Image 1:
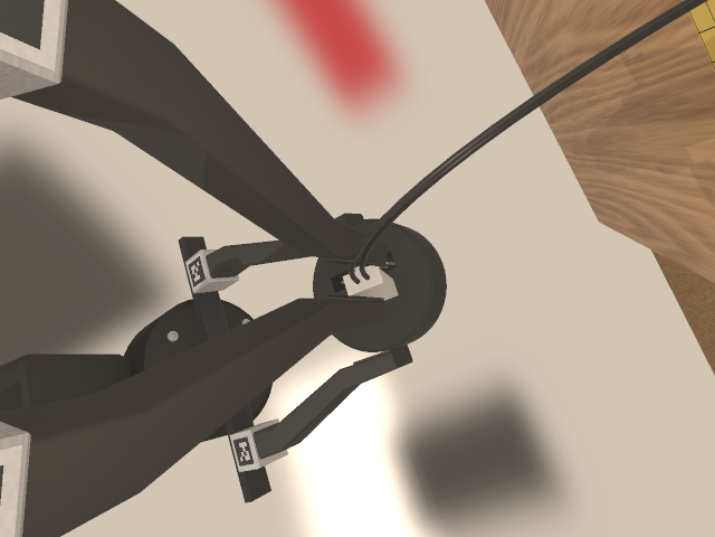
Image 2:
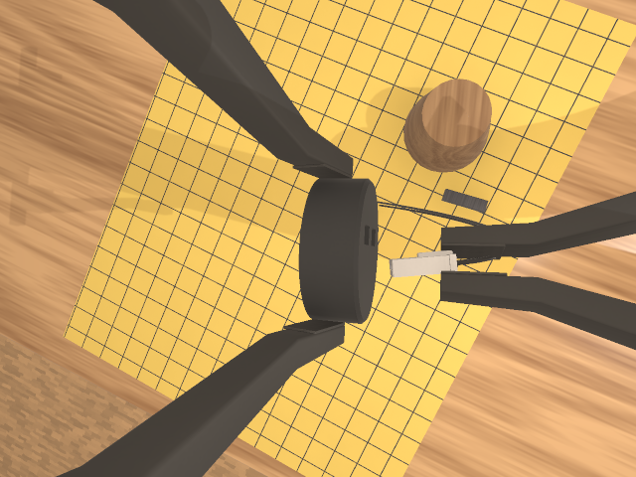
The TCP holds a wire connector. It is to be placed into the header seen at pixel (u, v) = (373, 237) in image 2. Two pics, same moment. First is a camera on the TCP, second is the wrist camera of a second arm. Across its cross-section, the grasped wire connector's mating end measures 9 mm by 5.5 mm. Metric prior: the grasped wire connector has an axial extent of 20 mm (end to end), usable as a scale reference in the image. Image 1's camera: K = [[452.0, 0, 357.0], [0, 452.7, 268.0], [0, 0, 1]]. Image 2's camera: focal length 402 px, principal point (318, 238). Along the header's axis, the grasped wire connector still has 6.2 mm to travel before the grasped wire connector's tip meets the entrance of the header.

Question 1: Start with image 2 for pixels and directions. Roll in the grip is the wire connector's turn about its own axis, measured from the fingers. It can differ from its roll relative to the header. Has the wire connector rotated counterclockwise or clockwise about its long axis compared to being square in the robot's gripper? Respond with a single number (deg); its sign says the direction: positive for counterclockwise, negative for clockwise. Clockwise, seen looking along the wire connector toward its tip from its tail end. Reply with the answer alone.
25

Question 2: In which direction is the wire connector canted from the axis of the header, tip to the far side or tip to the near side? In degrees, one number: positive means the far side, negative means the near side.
-11

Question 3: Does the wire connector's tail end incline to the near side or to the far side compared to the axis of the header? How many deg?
far side, 11°

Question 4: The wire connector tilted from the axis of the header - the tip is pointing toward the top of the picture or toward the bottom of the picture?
down

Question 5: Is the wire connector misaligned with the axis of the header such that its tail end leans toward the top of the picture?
yes
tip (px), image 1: (382, 292)
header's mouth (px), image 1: (381, 264)
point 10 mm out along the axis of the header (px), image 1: (368, 262)
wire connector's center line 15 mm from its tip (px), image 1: (367, 282)
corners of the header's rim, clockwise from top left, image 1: (366, 261), (390, 251), (396, 267), (372, 277)
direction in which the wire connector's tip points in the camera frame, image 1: [0.33, 0.23, 0.91]
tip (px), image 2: (390, 268)
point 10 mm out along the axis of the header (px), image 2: (404, 238)
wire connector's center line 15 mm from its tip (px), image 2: (437, 264)
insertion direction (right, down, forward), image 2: [-0.96, -0.04, 0.26]
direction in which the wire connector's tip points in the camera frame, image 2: [-0.99, 0.09, 0.08]
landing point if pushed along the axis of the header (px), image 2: (371, 267)
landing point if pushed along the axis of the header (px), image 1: (390, 292)

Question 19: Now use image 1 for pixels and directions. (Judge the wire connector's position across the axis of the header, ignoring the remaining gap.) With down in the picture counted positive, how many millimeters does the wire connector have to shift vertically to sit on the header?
-9 mm

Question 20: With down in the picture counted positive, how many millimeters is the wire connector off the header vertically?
9 mm
